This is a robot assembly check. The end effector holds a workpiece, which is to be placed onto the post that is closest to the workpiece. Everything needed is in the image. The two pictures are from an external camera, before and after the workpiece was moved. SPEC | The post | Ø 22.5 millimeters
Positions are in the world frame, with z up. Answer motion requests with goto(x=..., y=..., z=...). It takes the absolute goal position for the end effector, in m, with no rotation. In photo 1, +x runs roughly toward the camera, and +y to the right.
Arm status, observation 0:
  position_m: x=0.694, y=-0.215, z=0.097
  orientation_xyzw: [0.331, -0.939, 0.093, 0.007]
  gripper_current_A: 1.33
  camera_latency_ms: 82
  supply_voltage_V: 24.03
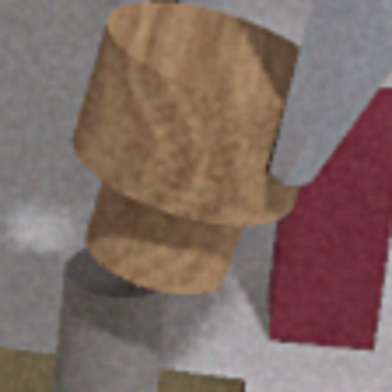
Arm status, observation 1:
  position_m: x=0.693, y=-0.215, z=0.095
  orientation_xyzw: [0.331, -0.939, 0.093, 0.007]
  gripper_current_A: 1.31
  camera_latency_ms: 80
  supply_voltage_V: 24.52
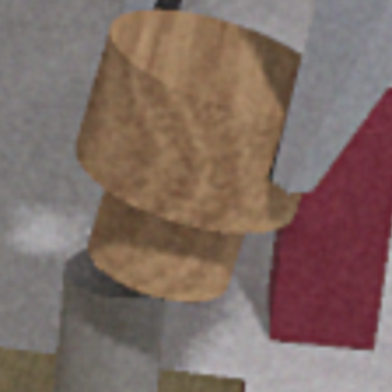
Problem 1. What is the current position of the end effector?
x=0.693, y=-0.215, z=0.095

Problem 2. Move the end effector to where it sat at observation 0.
goto(x=0.694, y=-0.215, z=0.097)

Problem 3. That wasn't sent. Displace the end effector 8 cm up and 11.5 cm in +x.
goto(x=0.808, y=-0.215, z=0.175)
